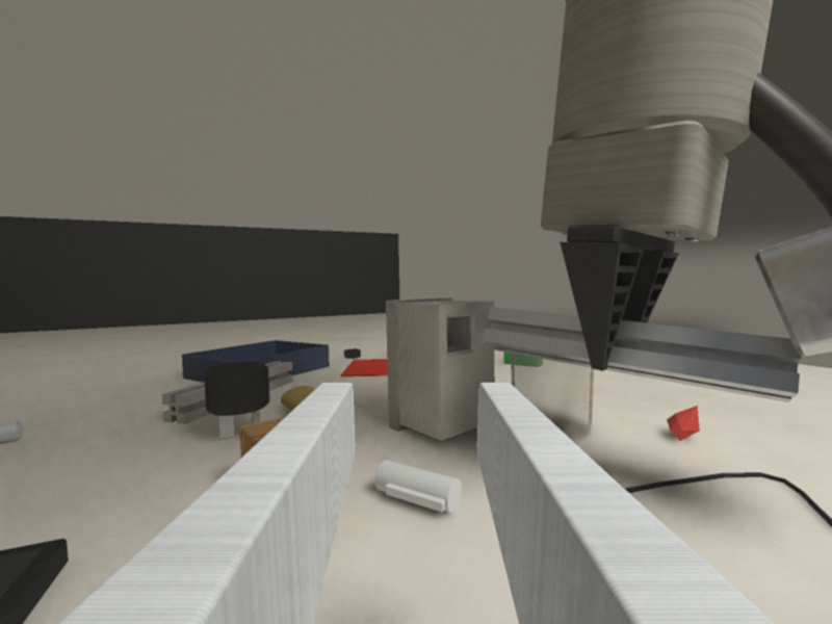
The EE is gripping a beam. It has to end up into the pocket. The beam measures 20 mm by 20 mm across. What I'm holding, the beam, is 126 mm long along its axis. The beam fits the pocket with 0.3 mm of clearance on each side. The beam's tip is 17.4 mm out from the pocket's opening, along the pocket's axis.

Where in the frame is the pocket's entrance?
(461, 334)
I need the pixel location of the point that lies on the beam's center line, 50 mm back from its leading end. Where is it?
(585, 342)
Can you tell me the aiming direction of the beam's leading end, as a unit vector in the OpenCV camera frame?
[-0.79, -0.10, 0.61]
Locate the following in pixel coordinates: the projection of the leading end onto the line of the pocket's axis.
(484, 336)
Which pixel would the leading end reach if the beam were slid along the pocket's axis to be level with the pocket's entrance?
(470, 327)
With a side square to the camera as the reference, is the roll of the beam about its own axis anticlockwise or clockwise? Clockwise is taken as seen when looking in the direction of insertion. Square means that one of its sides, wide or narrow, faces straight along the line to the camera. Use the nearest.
clockwise
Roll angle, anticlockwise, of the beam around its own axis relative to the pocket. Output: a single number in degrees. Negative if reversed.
-24
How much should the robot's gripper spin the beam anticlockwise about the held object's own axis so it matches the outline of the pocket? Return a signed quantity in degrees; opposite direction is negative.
24
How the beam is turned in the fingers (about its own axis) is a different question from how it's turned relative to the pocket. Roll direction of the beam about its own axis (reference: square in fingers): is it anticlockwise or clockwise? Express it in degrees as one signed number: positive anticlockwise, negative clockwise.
-24
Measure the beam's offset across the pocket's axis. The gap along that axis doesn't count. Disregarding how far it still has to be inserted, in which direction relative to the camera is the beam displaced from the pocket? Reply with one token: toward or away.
away
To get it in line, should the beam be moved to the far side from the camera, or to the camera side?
To the camera side, 7.3 mm.
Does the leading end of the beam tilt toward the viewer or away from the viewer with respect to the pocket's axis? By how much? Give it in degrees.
toward, 12°
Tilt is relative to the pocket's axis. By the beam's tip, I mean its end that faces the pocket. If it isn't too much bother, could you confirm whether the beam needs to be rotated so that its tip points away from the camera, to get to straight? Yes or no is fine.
Yes
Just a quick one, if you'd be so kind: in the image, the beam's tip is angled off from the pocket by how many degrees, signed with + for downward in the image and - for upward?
-3°
